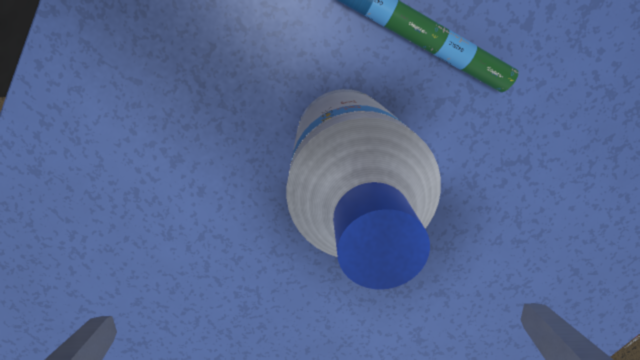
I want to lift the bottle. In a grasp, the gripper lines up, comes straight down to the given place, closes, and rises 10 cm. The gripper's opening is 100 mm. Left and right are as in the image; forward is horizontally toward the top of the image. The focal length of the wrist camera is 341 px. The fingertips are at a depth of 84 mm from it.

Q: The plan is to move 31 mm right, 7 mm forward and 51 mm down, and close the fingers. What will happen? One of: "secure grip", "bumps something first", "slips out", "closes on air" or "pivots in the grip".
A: secure grip

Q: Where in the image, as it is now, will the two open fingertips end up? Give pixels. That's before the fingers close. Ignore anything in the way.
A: [267, 207] and [530, 200]

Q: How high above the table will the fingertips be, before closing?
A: 114 mm

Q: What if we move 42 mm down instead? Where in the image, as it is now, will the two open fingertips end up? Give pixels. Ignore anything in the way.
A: [178, 235] and [455, 227]

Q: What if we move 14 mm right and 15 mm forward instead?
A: [160, 271] and [593, 258]

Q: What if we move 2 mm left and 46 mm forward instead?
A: [52, 140] and [559, 128]
